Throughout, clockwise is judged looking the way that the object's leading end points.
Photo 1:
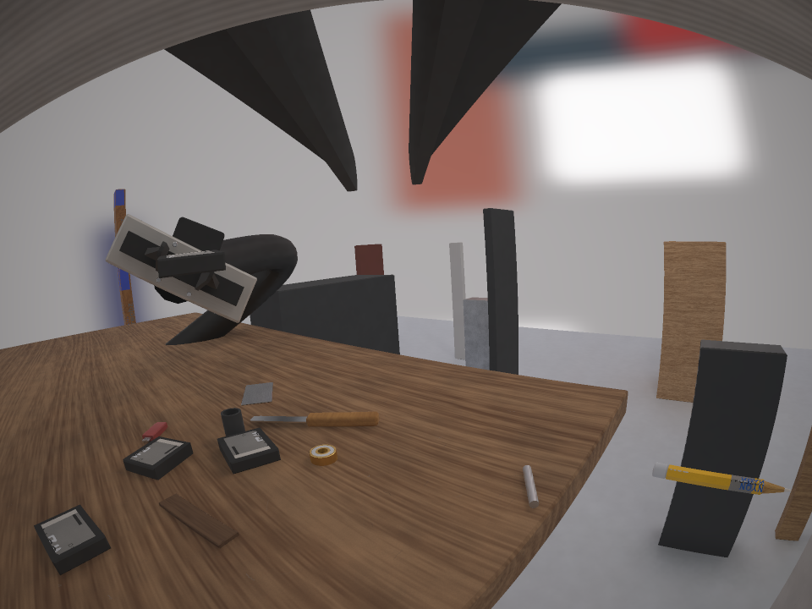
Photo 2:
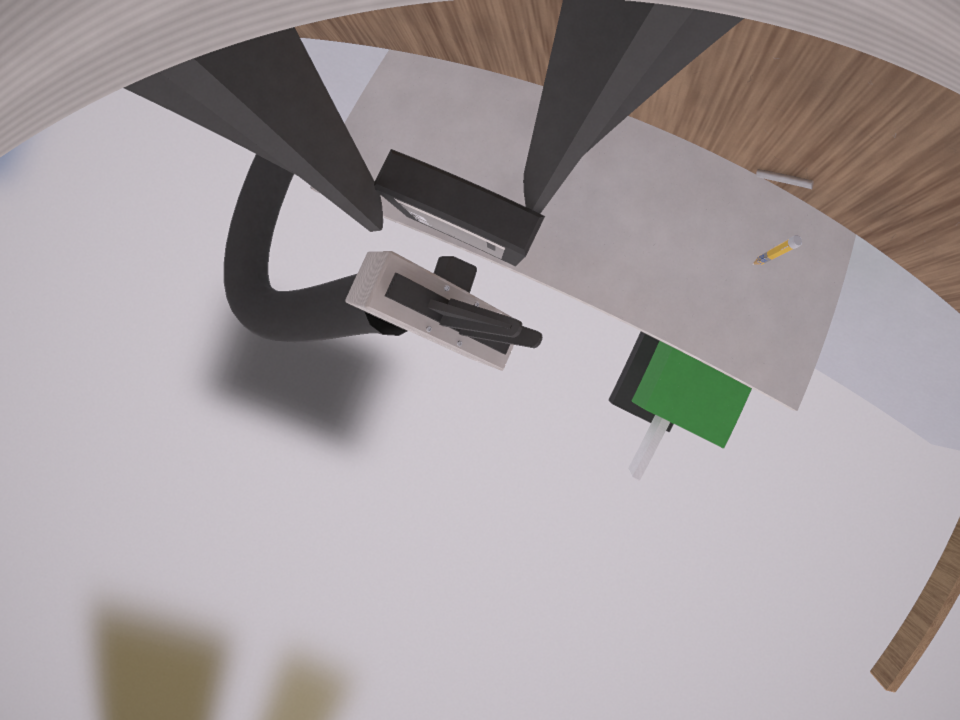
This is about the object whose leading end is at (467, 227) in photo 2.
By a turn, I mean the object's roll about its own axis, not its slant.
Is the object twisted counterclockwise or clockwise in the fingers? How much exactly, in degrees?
clockwise, 31°
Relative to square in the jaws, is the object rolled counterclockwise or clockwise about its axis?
clockwise
